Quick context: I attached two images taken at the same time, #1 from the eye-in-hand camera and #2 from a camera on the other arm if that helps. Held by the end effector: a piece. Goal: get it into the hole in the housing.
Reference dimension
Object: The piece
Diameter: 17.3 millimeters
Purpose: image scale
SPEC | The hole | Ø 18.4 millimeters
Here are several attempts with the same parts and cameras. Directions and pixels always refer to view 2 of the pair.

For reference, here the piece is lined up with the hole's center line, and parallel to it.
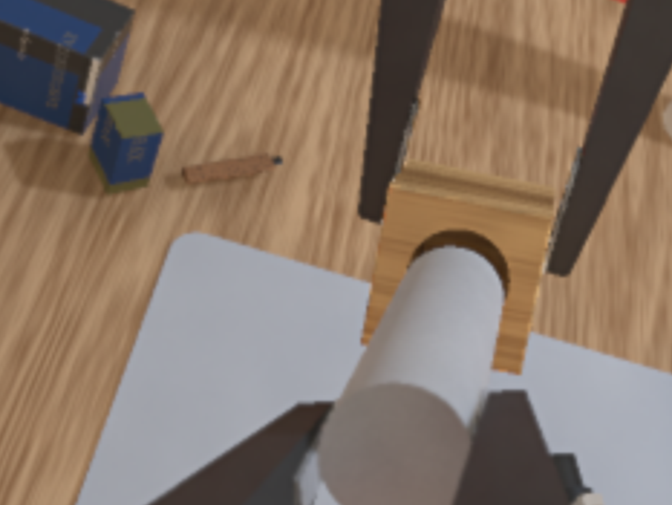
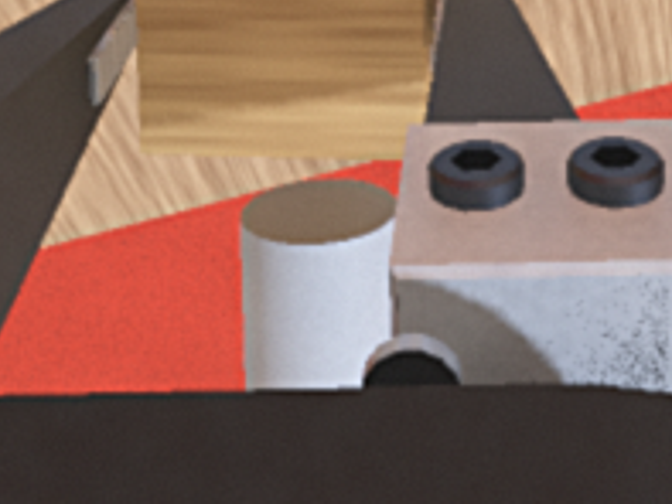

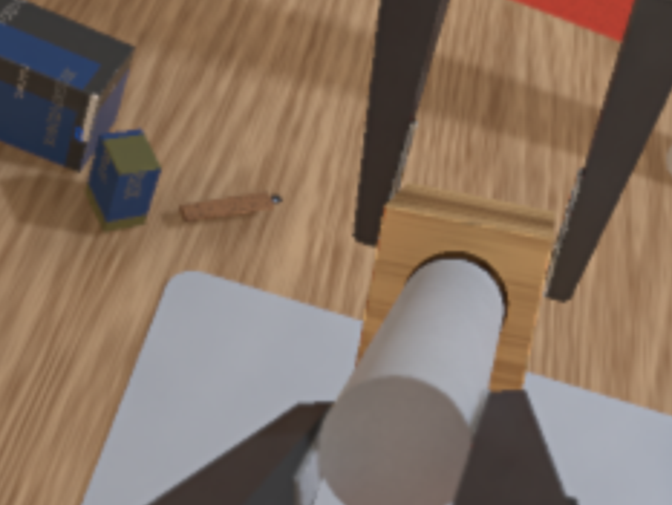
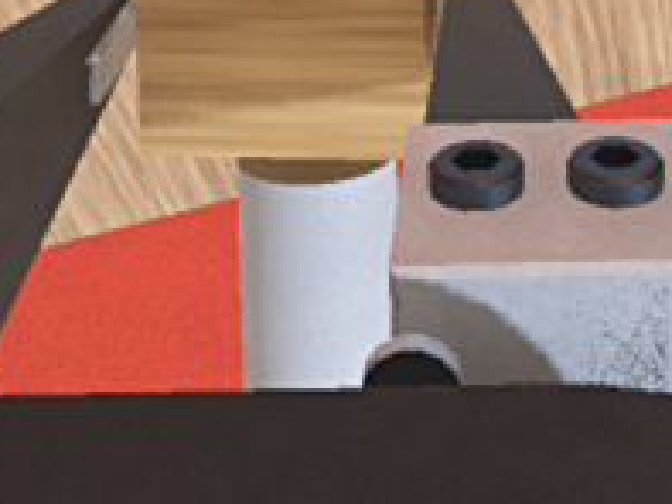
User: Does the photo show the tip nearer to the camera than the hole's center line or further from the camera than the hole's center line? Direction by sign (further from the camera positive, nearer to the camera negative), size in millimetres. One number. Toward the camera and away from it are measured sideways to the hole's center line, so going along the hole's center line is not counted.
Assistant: -0.1
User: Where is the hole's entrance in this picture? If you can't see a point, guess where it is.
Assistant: (316,108)

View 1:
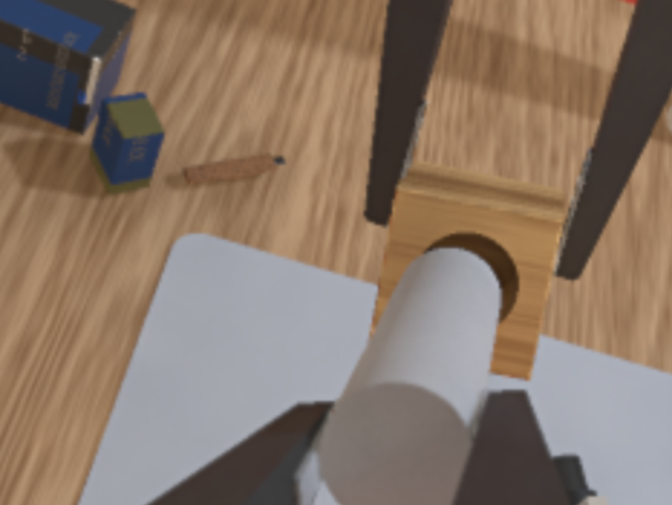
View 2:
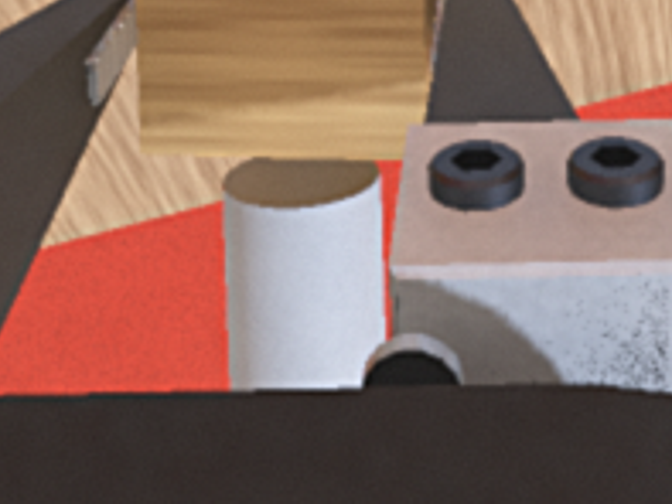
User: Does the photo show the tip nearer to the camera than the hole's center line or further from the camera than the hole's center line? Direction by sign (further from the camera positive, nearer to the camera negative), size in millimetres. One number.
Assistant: 1.2
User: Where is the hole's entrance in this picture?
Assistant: (316,108)

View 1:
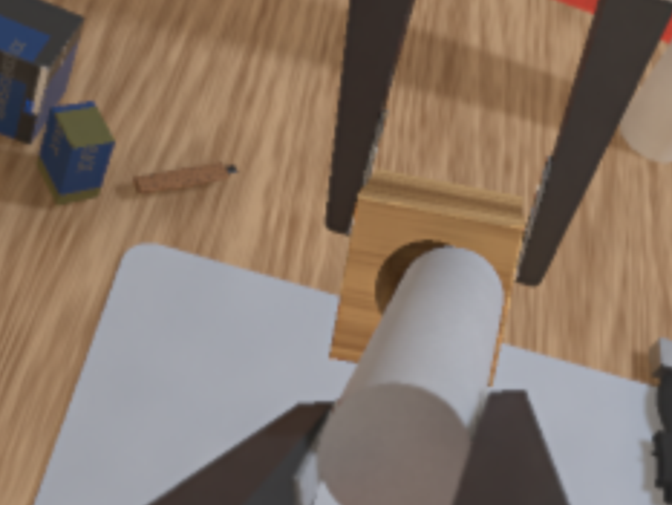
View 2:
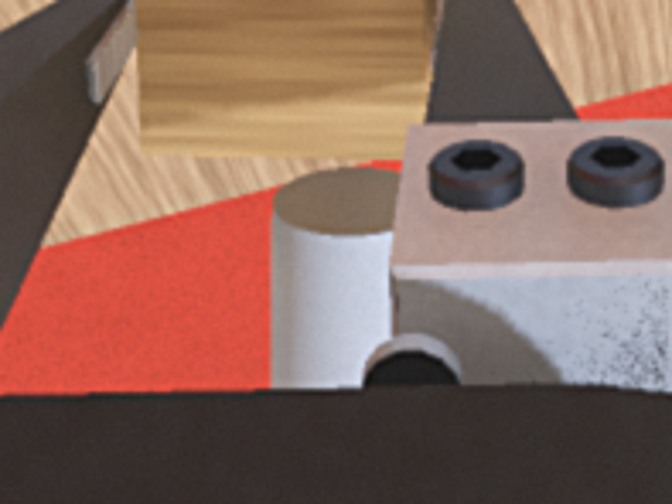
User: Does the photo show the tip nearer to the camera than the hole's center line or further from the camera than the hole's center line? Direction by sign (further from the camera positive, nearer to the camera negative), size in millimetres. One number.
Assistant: -3.1
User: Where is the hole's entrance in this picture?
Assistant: (316,108)

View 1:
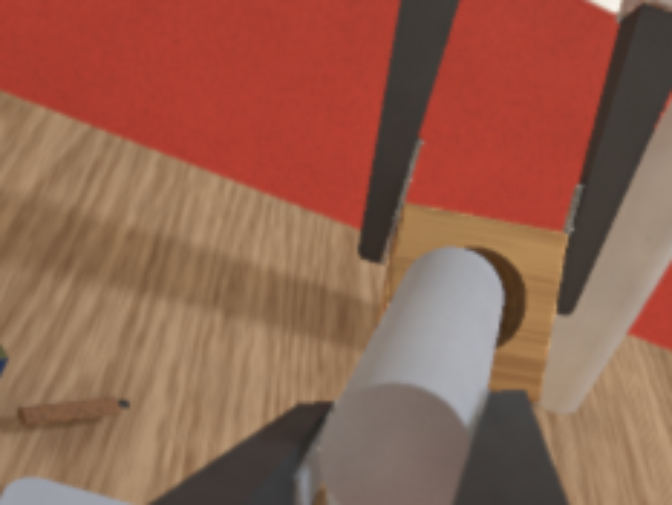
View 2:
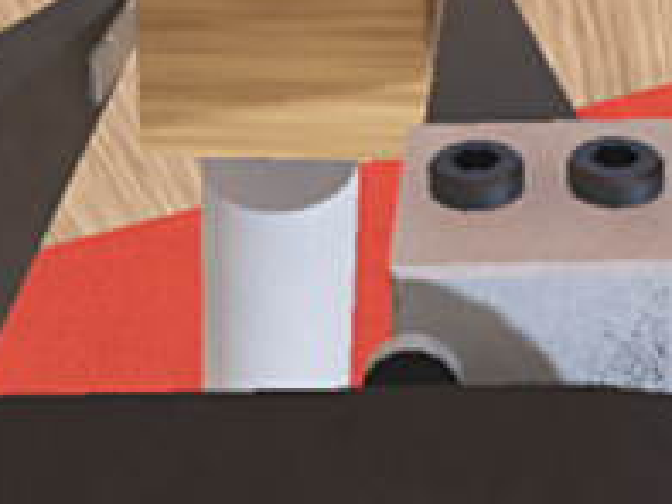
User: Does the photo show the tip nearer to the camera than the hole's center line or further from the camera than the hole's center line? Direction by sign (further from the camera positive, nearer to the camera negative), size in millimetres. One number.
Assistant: 1.6
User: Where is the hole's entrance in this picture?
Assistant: (316,108)

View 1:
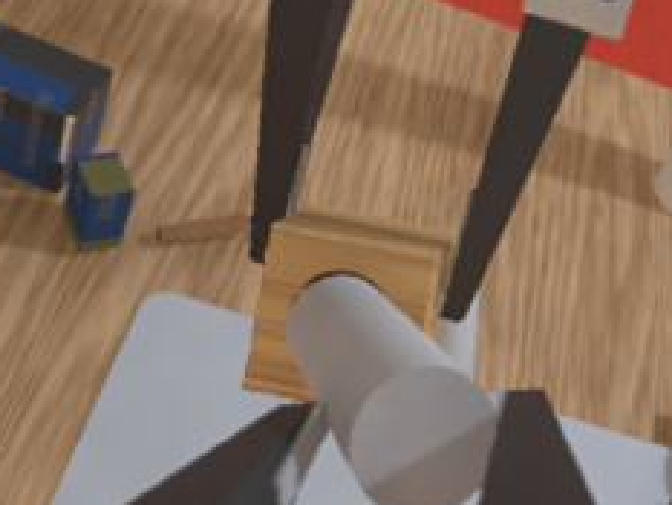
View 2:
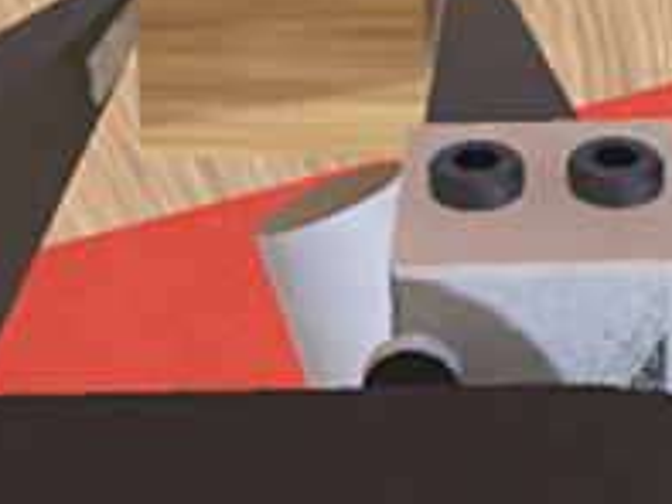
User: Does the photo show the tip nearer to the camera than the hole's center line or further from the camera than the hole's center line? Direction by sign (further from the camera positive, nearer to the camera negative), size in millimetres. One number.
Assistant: -2.0
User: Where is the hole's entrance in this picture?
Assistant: (316,108)
